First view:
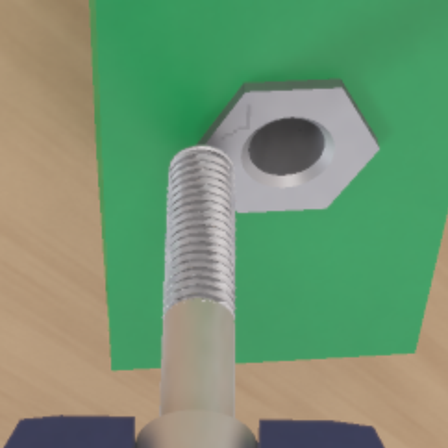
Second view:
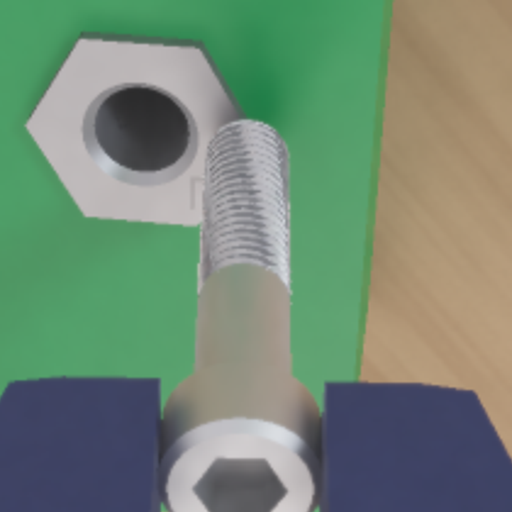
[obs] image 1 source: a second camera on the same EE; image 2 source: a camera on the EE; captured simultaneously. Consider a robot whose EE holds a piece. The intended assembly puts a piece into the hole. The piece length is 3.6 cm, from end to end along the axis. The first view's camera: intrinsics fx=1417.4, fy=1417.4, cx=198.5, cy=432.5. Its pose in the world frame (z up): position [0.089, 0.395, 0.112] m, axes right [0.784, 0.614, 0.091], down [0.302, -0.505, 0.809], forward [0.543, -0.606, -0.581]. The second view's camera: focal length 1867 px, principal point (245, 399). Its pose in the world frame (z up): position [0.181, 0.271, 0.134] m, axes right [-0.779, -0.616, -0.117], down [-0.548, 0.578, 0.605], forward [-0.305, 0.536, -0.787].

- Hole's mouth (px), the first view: (287, 153)
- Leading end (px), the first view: (202, 168)
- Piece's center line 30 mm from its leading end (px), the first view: (196, 442)
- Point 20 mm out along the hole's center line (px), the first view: (319, 323)
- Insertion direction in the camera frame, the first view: [-0.09, -0.81, 0.58]
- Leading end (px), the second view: (246, 154)
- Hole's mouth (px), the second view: (140, 135)
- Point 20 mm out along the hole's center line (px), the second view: (89, 291)
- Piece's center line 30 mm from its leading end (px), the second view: (241, 420)
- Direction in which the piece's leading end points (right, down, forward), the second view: [0.01, -0.62, 0.79]
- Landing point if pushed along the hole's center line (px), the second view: (249, 144)
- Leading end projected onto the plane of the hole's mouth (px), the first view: (200, 157)
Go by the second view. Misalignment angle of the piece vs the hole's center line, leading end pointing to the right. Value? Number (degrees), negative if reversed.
-6.1
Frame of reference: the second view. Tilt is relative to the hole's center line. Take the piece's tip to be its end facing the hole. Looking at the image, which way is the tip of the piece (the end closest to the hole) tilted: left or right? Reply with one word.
left
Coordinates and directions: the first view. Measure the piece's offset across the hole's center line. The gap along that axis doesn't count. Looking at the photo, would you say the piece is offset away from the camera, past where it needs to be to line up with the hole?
No
